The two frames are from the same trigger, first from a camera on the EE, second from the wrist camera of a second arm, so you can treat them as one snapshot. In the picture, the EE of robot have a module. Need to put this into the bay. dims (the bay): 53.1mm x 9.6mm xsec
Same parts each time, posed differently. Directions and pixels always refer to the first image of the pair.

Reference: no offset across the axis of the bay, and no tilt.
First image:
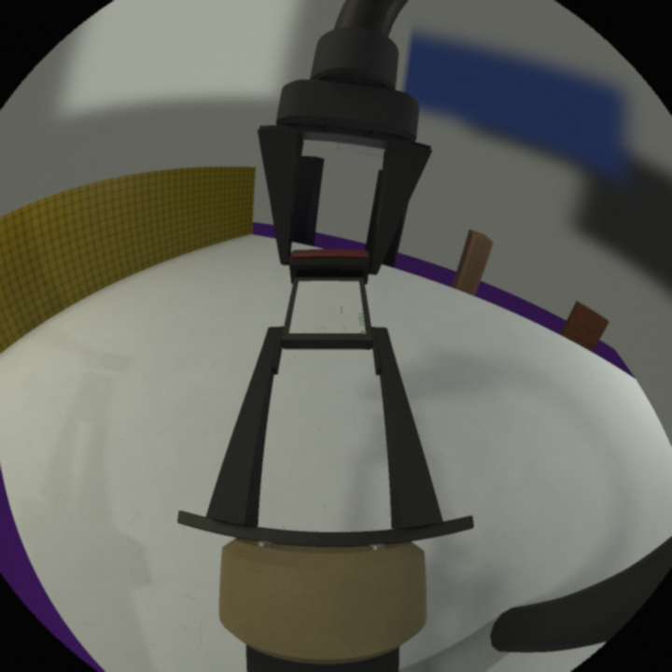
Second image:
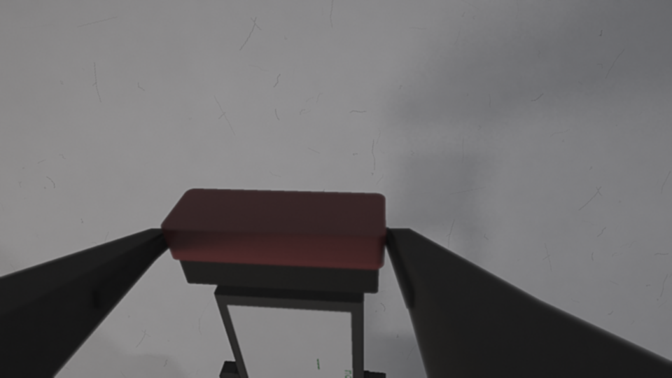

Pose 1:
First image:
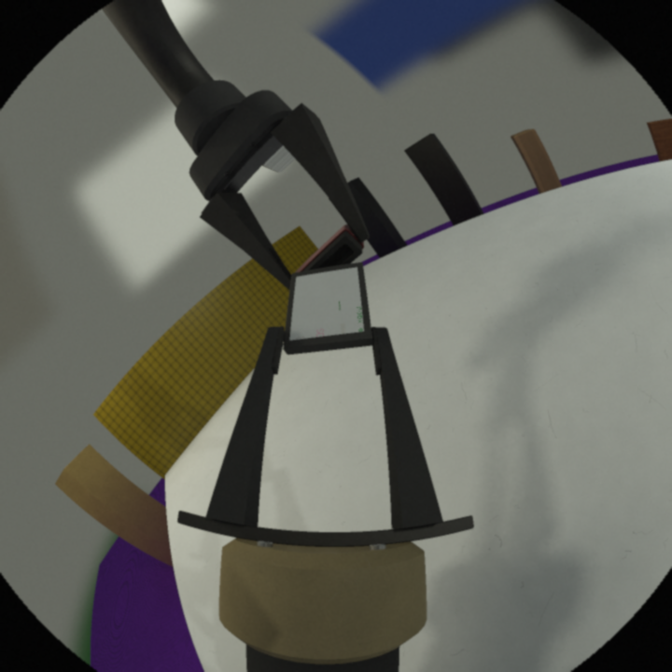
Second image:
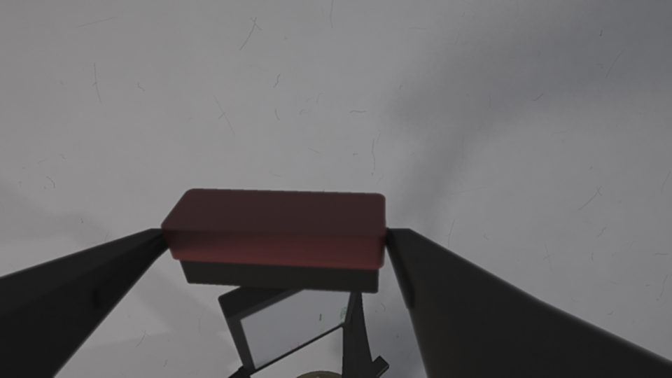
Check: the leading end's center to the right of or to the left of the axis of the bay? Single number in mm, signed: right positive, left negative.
2.4

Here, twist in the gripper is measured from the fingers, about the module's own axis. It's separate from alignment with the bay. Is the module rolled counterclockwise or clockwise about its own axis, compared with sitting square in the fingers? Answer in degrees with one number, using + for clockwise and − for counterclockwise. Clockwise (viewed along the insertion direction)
-11.5

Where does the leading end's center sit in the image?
[327, 271]

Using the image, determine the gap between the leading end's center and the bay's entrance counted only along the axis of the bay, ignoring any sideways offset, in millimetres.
3.7 mm

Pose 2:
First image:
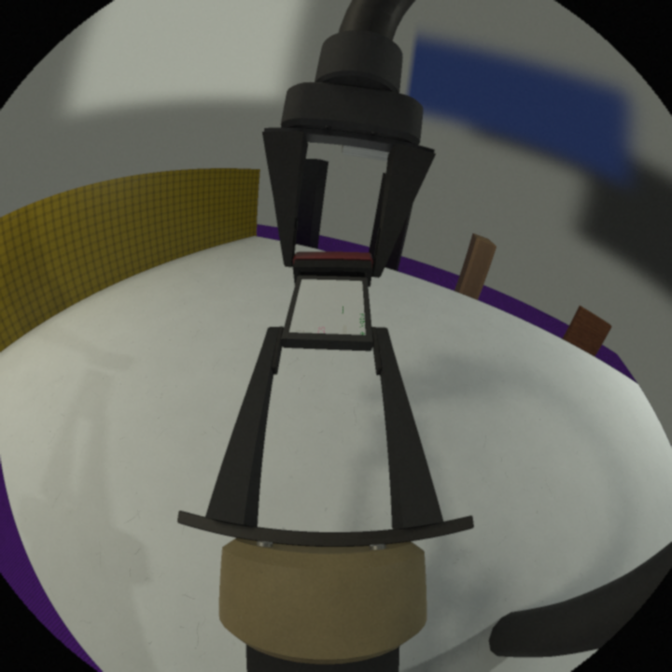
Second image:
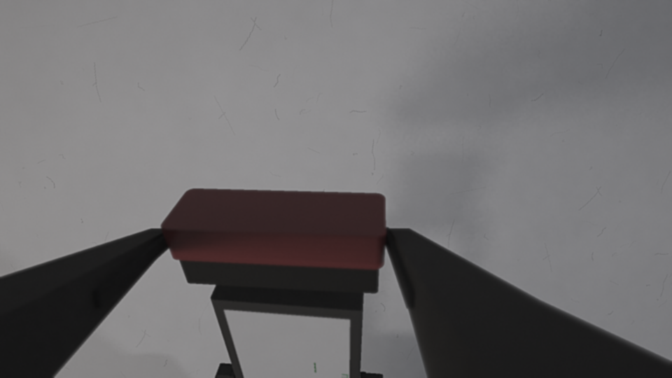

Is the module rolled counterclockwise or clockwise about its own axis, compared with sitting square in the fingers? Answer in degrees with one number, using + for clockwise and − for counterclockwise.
0.0

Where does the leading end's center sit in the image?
[332, 280]

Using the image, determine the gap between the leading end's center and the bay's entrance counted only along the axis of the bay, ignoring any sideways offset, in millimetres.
10.3 mm
